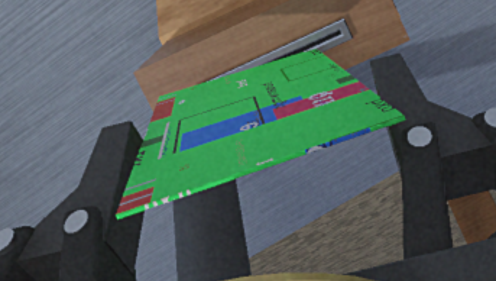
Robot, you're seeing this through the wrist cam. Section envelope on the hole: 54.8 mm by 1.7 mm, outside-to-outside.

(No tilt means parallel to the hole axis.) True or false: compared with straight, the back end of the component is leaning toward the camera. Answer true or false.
true
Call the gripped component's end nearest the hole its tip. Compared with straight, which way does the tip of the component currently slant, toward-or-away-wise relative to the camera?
Away from the camera
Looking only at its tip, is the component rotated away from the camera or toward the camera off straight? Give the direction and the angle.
Away from the camera, 9.8°
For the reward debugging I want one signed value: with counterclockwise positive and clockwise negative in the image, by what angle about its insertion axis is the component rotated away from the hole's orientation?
-10.6°
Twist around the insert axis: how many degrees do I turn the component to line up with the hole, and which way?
10.6°, counterclockwise
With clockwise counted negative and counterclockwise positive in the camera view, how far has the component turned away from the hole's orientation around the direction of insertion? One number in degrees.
-10.6°
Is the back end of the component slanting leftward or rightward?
It slants rightward.
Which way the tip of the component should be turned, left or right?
It should be turned to the right.
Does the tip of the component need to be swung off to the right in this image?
Yes.
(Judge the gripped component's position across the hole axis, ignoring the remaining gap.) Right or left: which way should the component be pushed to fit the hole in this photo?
It should be pushed to the right.
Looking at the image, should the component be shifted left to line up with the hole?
No
